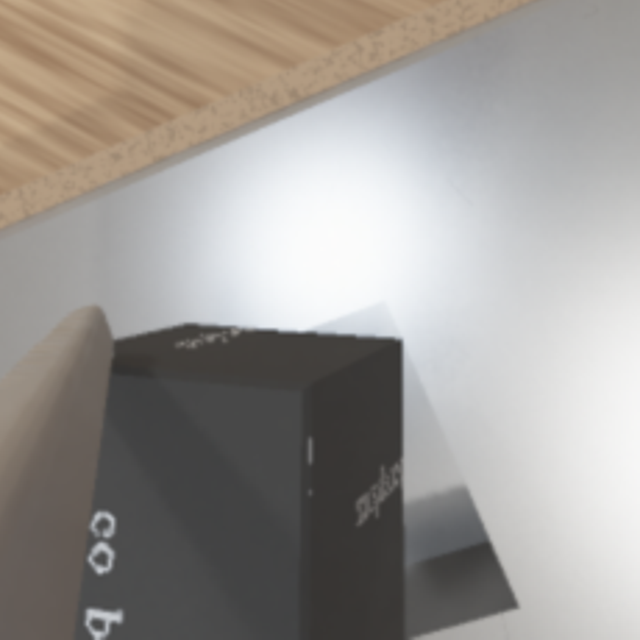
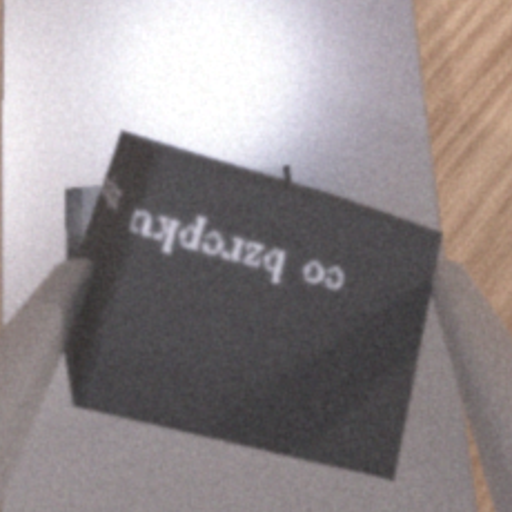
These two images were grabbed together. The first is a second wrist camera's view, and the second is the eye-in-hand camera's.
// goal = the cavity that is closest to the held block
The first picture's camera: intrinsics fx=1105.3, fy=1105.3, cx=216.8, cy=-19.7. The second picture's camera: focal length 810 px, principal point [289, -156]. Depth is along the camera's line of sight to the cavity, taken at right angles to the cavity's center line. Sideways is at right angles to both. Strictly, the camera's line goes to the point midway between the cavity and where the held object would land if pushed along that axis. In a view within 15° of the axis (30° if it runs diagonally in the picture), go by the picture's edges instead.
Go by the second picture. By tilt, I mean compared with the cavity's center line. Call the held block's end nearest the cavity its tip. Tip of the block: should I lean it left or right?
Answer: Right.
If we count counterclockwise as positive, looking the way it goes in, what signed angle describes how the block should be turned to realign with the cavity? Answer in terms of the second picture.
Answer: 22°
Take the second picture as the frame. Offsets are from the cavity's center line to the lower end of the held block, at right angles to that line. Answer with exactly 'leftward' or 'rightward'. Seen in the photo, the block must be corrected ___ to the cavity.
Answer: leftward
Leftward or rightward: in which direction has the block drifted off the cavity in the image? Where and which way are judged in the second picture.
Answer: Rightward
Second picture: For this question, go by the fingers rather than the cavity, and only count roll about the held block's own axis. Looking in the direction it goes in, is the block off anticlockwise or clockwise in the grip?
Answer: clockwise
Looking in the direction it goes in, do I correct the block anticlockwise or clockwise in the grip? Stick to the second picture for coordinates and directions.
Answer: anticlockwise
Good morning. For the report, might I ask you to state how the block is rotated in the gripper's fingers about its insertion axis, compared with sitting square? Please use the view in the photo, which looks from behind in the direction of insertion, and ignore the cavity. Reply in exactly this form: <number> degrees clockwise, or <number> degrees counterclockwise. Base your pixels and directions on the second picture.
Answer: 17 degrees clockwise
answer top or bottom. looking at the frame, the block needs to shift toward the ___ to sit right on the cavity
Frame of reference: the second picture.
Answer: bottom
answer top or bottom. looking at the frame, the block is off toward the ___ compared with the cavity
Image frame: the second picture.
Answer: top
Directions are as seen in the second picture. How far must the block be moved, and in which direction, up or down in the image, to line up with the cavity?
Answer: 5 mm down
